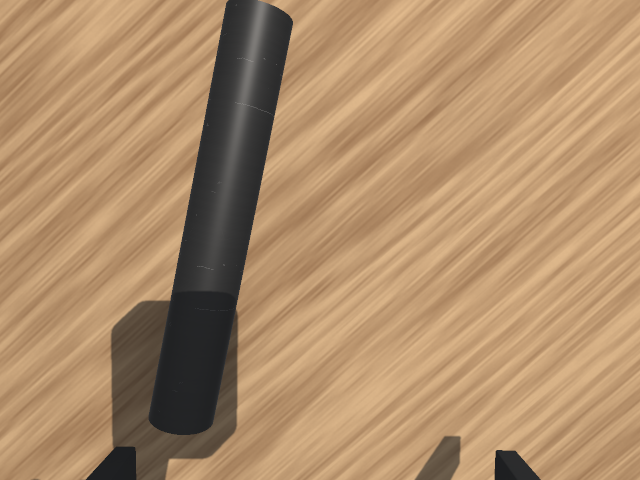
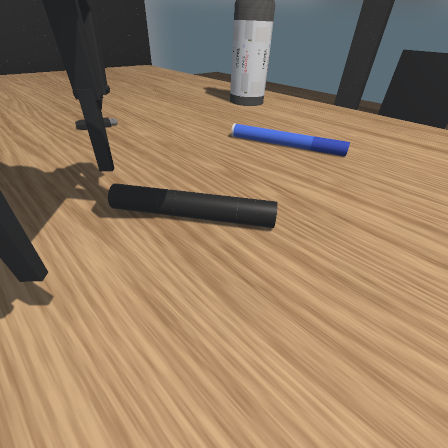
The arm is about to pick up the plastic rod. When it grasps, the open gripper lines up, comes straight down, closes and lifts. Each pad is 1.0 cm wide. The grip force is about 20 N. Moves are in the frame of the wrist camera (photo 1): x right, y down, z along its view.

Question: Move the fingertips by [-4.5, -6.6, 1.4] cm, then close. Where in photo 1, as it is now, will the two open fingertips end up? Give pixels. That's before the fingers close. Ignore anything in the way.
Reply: [5, 221] and [327, 225]

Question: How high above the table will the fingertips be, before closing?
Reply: 0.7 cm

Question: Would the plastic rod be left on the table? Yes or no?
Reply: No

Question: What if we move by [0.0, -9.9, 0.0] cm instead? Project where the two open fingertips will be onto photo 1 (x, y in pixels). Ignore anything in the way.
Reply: [136, 98] and [494, 102]

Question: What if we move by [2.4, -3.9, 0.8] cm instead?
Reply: [228, 314] and [566, 318]

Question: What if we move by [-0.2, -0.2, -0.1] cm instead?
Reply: [128, 458] and [491, 461]
